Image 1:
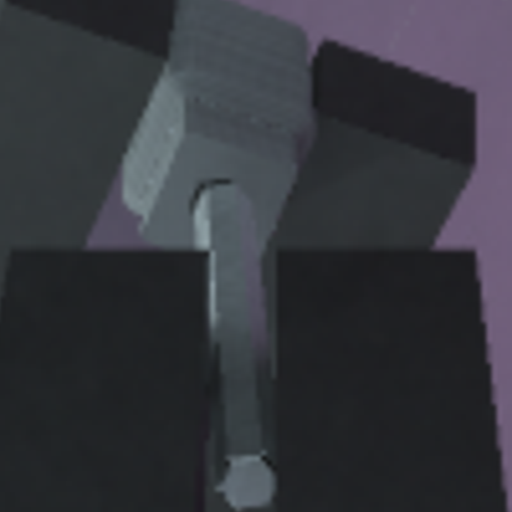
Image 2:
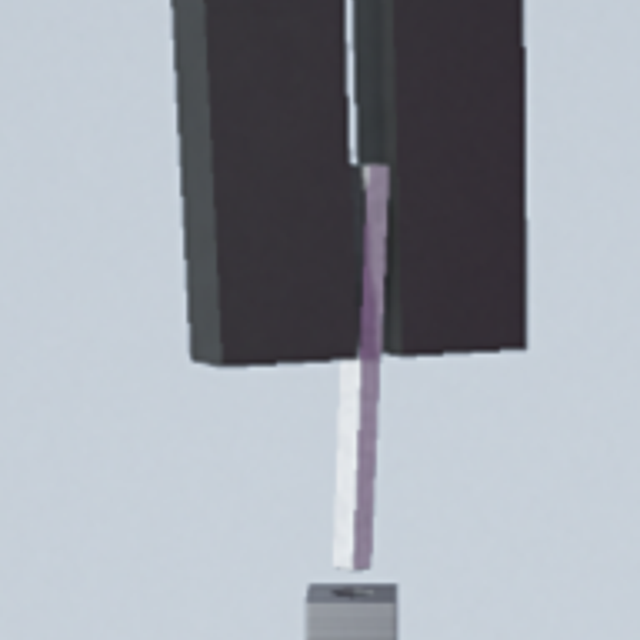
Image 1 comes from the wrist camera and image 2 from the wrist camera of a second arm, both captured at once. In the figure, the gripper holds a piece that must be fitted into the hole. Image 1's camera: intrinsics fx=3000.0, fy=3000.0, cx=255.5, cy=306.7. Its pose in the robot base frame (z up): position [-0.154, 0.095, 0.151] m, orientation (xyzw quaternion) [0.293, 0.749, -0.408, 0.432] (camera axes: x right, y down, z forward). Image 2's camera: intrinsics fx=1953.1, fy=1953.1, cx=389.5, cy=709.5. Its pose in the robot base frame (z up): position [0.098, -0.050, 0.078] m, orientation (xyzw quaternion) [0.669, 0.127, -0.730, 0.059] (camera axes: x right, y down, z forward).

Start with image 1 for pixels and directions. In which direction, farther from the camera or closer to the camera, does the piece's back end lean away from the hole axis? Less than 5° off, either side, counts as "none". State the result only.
none
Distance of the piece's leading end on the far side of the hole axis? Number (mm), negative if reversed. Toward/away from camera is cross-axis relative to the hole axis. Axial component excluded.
-0.9
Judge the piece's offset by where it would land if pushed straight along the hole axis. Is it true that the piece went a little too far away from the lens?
No
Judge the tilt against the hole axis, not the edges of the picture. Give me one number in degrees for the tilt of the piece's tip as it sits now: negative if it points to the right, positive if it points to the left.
+2°
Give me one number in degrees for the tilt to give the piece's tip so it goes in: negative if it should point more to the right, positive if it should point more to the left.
-2°
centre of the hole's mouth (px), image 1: [218, 204]
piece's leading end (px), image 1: [223, 205]
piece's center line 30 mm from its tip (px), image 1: [245, 435]
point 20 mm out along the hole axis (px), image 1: [218, 342]
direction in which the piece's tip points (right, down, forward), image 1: [-0.05, -0.48, 0.87]
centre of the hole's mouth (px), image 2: [352, 592]
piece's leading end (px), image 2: [352, 567]
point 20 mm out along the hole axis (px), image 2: [351, 369]
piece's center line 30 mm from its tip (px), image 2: [366, 228]
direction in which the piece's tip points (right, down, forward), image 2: [-0.05, 0.96, 0.26]
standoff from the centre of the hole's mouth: 2.1 mm
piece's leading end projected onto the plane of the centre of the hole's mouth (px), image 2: [352, 590]
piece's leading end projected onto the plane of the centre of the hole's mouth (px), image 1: [223, 192]
